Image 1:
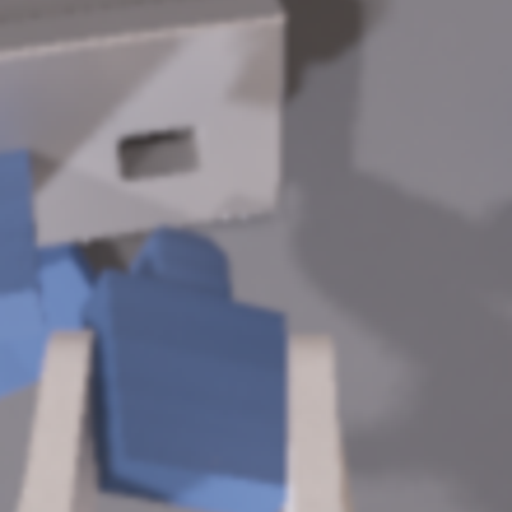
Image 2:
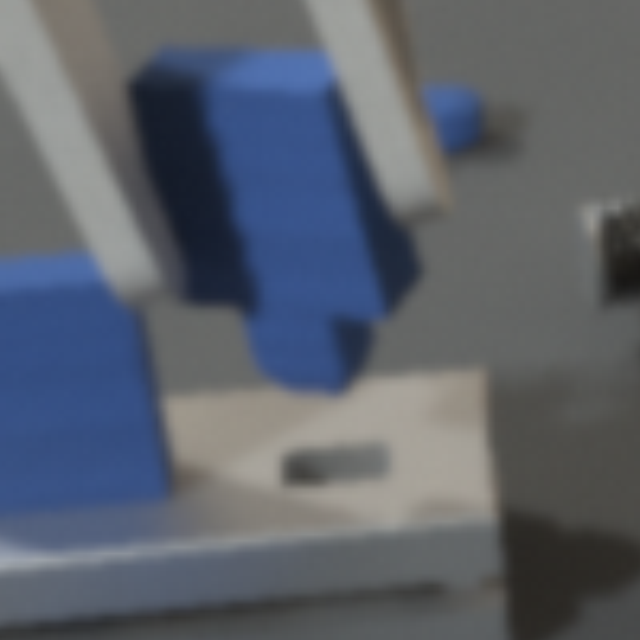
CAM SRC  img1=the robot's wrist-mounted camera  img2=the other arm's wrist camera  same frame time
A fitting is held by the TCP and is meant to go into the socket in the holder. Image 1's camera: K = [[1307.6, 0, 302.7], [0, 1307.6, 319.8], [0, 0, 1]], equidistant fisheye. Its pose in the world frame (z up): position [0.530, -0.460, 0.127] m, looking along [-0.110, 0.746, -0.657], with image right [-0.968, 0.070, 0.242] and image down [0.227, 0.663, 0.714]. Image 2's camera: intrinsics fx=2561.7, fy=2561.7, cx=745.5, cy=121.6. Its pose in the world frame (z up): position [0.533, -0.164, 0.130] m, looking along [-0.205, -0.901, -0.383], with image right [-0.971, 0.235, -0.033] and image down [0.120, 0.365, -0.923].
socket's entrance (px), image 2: x=336, y=464
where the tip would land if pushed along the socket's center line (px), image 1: x=161, y=179

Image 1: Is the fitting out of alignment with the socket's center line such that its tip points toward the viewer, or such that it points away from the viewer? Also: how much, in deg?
5° toward
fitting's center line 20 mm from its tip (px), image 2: x=271, y=180

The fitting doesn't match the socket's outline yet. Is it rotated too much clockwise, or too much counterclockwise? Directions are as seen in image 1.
It's rotated too much clockwise.
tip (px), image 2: x=323, y=378

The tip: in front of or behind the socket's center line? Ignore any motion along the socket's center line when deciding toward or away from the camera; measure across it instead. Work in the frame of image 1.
behind

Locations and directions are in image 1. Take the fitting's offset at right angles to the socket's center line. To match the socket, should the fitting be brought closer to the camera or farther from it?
Closer
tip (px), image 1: x=177, y=242
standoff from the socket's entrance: 10.6 mm
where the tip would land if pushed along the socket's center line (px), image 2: x=334, y=485
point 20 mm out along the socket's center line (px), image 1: x=193, y=278

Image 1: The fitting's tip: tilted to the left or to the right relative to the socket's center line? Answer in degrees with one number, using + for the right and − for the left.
8
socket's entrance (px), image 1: x=160, y=154
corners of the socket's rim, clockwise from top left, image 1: x=115, y=136, x=202, y=124, x=204, y=171, x=119, y=183
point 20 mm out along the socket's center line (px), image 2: x=314, y=262

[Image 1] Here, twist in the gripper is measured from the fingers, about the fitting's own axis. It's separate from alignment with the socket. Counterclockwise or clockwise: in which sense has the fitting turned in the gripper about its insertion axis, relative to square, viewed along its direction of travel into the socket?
Clockwise
